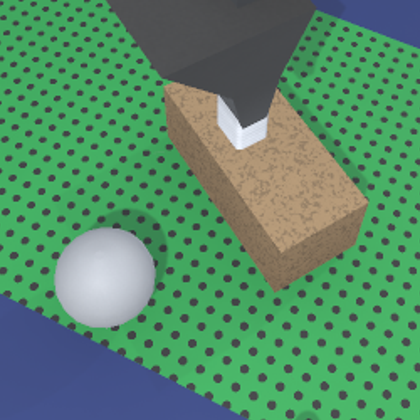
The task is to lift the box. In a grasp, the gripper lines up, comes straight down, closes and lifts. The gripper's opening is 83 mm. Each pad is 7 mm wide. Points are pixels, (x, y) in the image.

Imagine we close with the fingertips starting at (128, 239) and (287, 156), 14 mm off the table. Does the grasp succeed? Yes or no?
No
